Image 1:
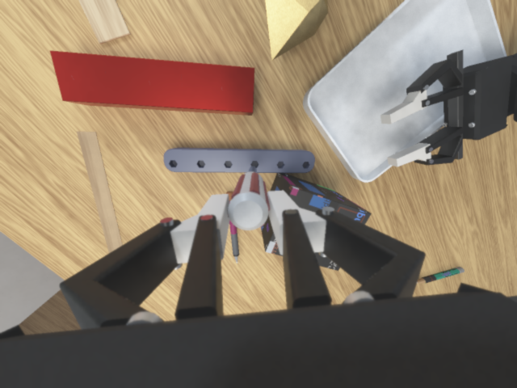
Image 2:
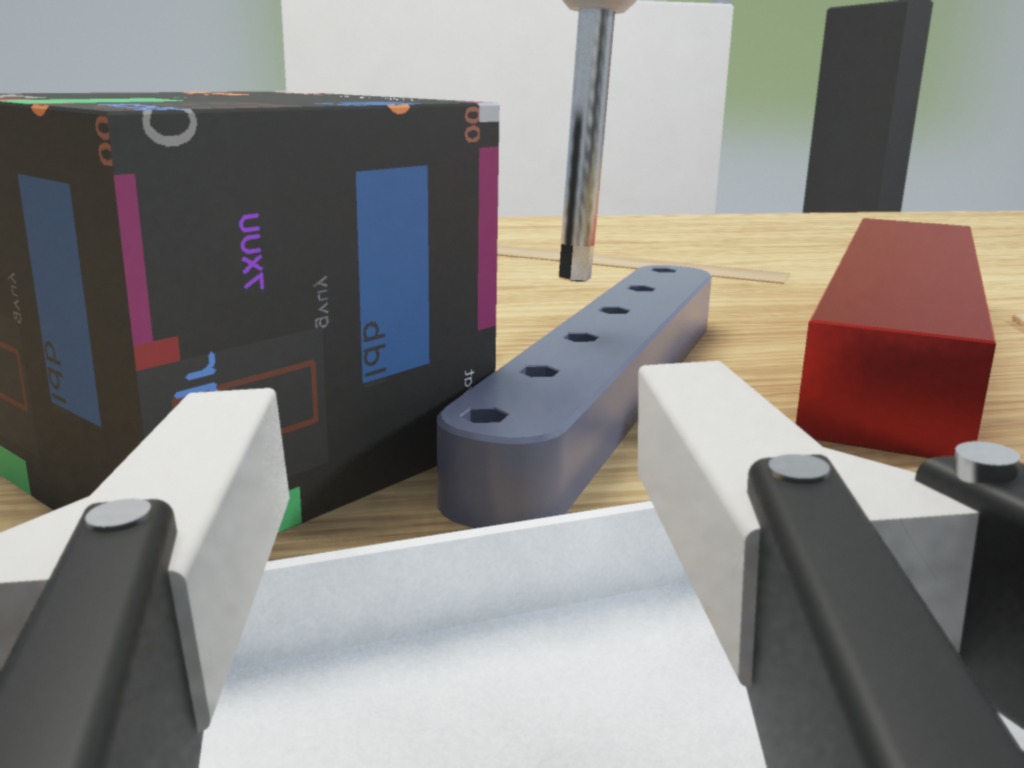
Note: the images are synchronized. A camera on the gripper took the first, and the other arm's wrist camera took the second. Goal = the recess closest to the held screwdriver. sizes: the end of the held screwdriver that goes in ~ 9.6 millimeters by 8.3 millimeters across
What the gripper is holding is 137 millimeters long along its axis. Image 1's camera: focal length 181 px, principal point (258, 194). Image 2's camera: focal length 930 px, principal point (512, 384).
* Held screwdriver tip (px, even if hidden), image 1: (252, 169)
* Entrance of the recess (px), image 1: (254, 164)
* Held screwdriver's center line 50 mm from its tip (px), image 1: (251, 178)
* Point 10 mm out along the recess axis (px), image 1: (255, 166)
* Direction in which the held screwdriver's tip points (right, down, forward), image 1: [-0.01, -0.29, 0.96]
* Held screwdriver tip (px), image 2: (574, 279)
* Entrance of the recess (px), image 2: (580, 337)
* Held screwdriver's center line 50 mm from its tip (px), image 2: (590, 93)
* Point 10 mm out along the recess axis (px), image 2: (582, 302)
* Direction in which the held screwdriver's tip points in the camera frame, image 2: [-0.06, 0.96, 0.27]
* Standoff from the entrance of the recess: 1.55 cm
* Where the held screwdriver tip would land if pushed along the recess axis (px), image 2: (572, 332)
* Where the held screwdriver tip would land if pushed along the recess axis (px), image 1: (252, 167)

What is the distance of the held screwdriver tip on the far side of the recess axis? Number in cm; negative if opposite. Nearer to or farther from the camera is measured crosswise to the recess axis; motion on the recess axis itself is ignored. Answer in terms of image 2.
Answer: 0.40

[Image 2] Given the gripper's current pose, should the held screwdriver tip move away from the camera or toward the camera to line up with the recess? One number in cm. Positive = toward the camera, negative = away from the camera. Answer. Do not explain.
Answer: 0.40

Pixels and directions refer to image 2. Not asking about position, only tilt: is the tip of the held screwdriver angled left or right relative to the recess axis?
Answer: Left

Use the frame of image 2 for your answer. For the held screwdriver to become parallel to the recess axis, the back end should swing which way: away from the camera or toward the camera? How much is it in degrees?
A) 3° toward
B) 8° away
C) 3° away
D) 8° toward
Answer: A

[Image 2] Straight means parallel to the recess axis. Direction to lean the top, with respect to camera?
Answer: Toward the camera.

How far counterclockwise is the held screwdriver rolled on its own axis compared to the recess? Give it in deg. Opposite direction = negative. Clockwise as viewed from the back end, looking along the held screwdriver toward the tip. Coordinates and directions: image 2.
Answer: 4

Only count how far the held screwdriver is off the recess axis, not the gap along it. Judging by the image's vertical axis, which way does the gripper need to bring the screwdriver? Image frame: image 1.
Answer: Up

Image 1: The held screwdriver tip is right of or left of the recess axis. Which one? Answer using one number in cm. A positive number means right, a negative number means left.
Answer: -0.32
